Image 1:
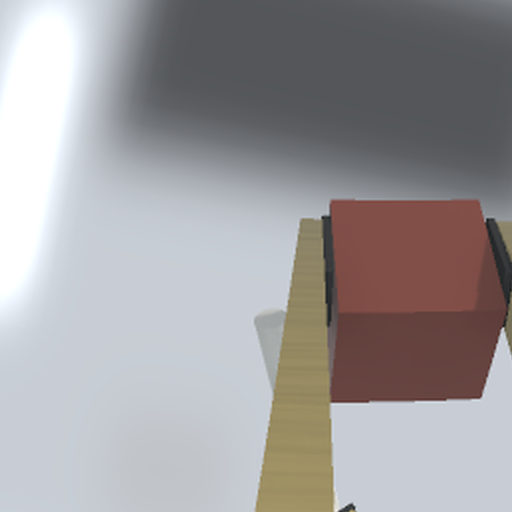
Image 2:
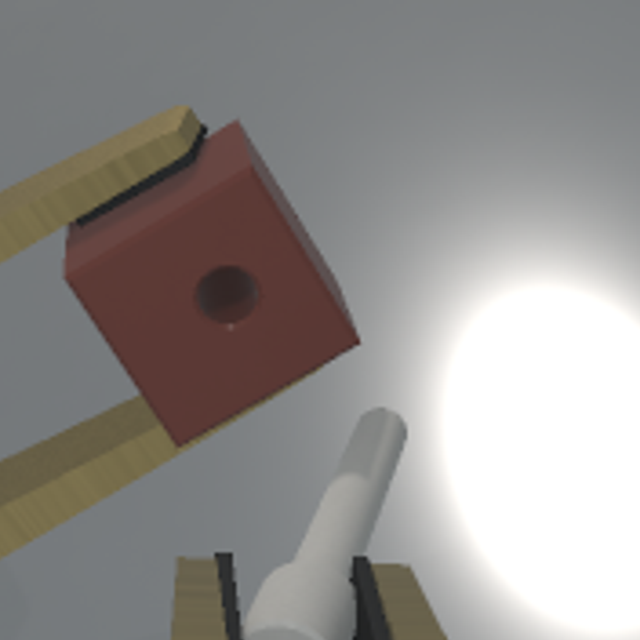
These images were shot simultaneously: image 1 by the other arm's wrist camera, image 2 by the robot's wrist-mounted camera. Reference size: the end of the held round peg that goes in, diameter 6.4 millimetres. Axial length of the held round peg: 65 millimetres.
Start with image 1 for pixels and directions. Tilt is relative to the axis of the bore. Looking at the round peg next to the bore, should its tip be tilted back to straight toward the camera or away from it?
Its tip should be tilted back toward the camera.
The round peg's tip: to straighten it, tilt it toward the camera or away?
Toward, by 10.3°.
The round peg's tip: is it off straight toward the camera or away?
Away, by 10.3°.
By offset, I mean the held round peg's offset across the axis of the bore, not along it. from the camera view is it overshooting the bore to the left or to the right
to the left
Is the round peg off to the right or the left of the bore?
It's off to the left.
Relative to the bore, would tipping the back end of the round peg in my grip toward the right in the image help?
No
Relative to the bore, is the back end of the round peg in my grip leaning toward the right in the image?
Yes
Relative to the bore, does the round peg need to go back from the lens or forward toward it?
Forward toward the lens, 4 mm.
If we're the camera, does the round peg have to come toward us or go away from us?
toward us
